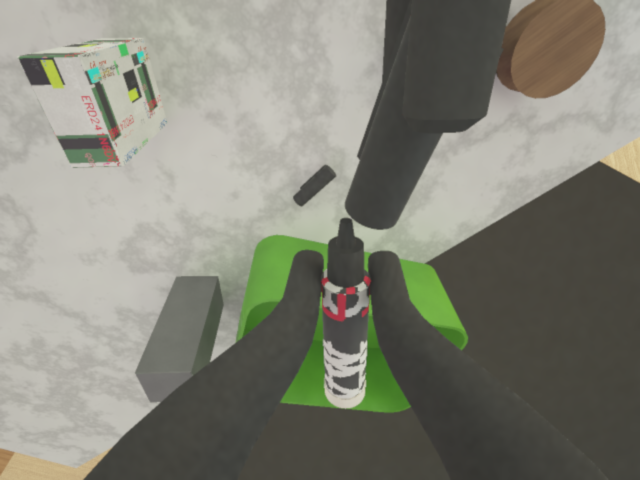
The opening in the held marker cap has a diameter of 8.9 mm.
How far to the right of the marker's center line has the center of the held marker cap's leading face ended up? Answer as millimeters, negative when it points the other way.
4.8

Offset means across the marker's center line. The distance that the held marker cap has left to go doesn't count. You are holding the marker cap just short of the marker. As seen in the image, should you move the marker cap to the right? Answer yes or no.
No

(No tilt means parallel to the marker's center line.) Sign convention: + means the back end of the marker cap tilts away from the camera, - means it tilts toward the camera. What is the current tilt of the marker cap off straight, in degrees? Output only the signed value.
-11

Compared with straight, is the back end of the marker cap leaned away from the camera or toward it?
Toward the camera

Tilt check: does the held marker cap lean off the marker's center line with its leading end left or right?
Left

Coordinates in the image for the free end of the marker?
[346, 220]

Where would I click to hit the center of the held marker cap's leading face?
[370, 211]

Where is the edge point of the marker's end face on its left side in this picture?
[339, 220]

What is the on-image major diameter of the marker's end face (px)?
13 px

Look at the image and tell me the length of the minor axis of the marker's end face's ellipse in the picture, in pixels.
6 px

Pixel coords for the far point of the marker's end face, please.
[346, 217]

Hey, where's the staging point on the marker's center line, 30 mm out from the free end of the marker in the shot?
[347, 46]

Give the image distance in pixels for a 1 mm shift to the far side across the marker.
2.3

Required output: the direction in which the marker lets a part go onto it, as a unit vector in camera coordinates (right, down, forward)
[0.03, 0.86, 0.52]

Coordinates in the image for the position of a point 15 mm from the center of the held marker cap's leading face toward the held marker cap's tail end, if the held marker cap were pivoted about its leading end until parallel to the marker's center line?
[374, 133]

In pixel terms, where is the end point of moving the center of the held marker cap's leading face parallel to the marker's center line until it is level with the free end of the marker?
[370, 220]
